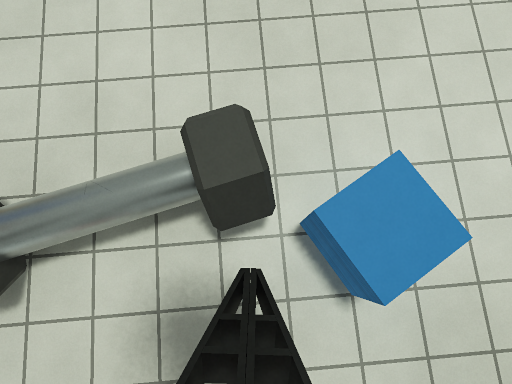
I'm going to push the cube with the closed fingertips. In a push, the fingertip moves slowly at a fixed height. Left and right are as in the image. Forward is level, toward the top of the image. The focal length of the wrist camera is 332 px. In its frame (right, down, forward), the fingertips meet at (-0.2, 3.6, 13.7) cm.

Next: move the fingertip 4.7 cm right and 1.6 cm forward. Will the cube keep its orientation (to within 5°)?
Yes

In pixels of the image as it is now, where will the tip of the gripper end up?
(361, 241)
